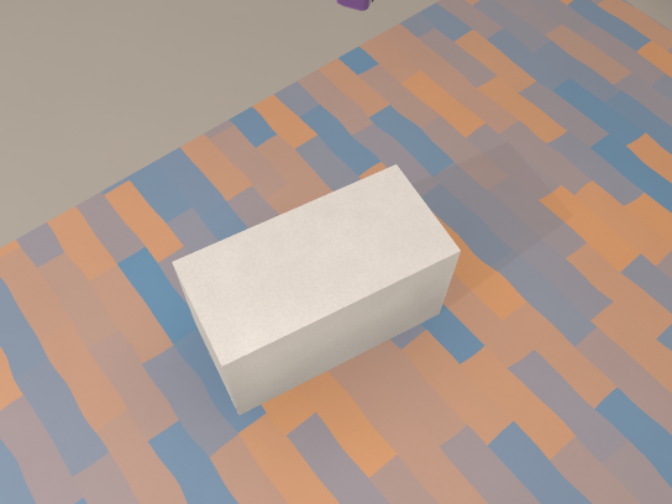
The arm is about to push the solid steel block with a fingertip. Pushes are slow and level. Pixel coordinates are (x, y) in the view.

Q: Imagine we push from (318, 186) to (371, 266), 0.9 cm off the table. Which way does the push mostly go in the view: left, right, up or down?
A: down

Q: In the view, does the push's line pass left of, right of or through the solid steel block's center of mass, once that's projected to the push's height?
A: Right of it

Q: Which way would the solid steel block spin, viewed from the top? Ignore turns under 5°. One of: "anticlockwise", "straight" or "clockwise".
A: clockwise
